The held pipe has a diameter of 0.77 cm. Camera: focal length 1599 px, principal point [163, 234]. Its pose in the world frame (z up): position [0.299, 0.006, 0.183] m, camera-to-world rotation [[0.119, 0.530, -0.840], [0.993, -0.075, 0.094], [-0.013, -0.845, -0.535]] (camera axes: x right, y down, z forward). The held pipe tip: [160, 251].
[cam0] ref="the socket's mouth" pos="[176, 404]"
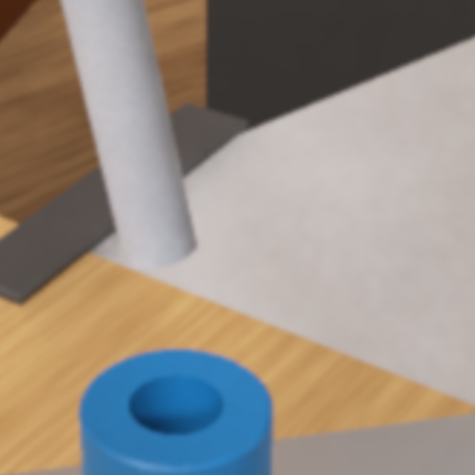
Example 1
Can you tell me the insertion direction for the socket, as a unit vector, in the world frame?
[0.00, 0.00, -1.00]

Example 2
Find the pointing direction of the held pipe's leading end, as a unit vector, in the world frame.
[0.17, 0.17, -0.97]

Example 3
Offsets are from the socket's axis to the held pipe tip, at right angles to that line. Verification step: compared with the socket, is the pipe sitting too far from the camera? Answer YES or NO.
YES

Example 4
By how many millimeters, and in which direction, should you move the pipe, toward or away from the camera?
12.7 mm toward the camera

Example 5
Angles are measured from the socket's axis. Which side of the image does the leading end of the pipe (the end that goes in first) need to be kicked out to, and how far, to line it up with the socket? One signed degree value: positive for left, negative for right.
11.1°

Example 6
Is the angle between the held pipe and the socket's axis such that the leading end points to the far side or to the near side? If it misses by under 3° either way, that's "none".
near side

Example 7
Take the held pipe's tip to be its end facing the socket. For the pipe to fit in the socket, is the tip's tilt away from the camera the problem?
No

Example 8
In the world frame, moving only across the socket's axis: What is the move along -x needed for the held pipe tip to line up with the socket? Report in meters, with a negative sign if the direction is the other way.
-0.0127

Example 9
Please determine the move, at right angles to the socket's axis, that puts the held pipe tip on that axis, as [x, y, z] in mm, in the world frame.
[12.7, -0.1, 0.0]

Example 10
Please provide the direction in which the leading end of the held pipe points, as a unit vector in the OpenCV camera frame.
[0.21, 0.90, 0.39]

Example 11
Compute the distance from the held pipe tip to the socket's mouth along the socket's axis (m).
0.0099 m

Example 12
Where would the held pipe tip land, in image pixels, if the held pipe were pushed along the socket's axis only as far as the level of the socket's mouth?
[162, 330]
